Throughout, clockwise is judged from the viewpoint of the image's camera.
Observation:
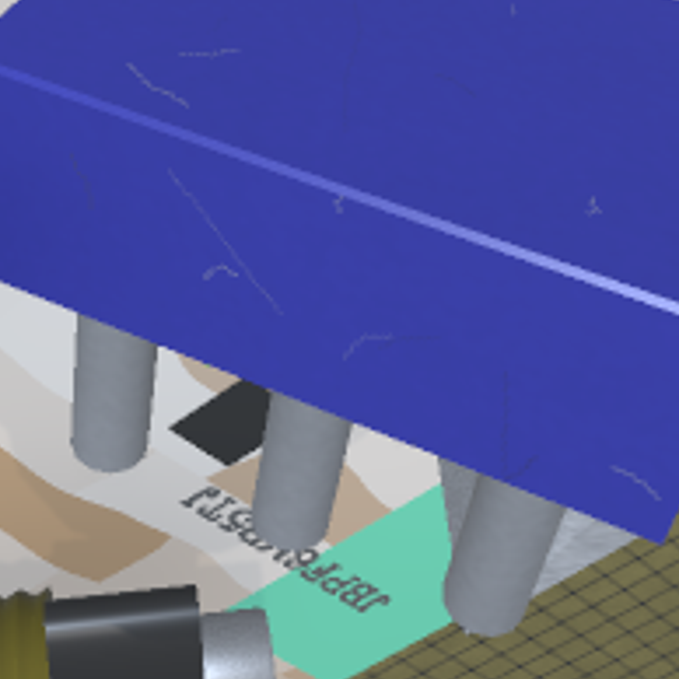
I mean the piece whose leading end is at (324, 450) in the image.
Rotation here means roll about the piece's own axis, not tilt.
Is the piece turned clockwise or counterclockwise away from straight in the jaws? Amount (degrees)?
clockwise, 24 degrees
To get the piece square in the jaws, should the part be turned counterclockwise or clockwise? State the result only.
counterclockwise
